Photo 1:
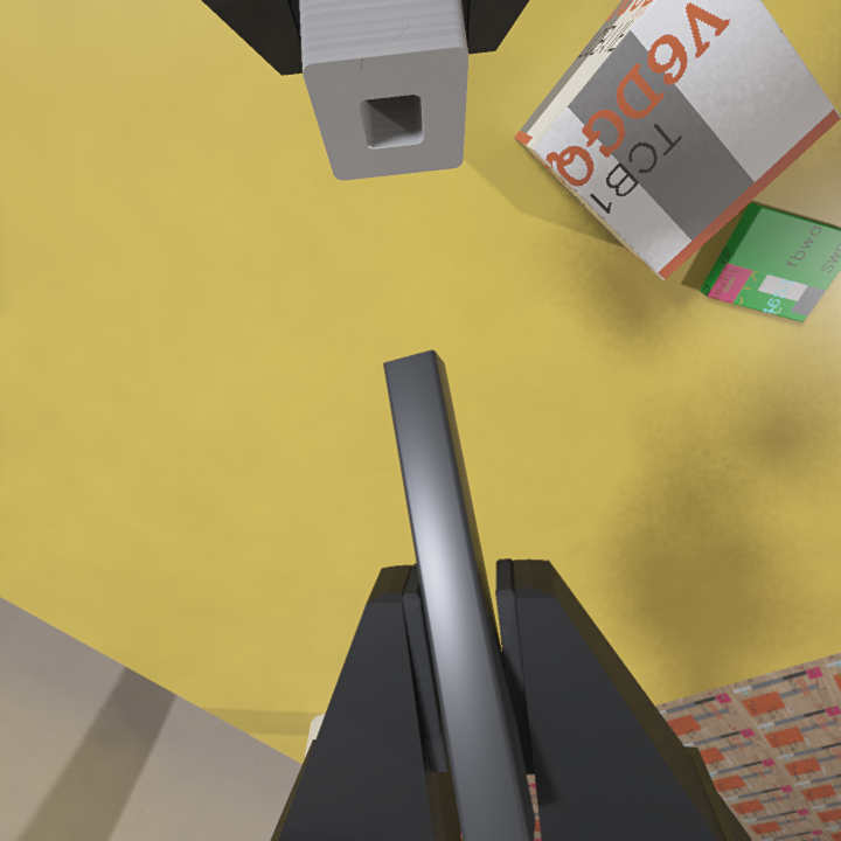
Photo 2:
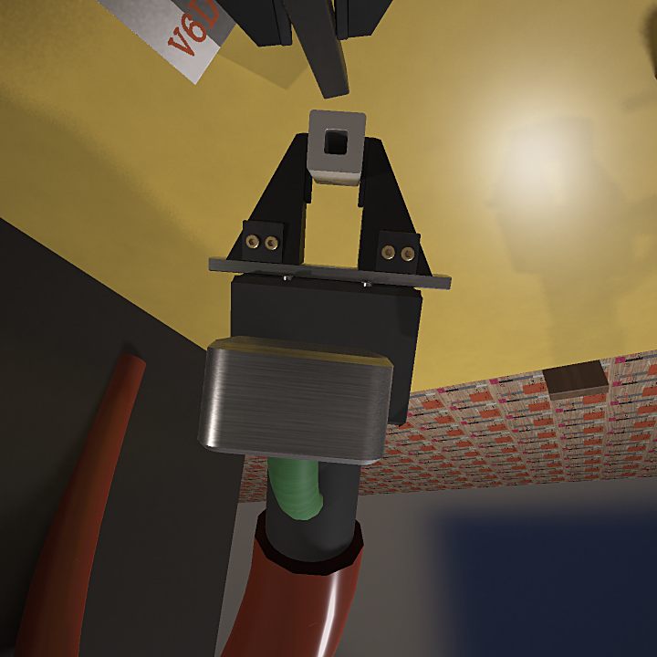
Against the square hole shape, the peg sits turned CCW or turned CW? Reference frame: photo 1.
CCW

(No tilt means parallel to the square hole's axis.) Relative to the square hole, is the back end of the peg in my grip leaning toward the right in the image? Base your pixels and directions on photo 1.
Yes

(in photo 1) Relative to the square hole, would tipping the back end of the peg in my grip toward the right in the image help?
No

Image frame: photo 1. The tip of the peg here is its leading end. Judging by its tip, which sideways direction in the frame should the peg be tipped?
Right

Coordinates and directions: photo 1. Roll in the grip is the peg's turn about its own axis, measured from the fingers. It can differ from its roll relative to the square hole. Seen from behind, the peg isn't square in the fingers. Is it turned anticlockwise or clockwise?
anticlockwise

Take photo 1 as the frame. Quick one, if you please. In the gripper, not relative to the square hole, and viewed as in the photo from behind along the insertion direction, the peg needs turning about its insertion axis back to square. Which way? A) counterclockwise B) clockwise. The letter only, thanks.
B

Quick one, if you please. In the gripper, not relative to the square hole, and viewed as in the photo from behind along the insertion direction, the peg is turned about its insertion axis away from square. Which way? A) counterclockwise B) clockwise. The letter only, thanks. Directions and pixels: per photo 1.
A

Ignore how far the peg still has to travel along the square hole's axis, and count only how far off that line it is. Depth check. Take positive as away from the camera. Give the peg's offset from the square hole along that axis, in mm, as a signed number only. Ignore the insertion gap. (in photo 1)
+7.8

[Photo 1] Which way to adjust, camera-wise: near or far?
Near.
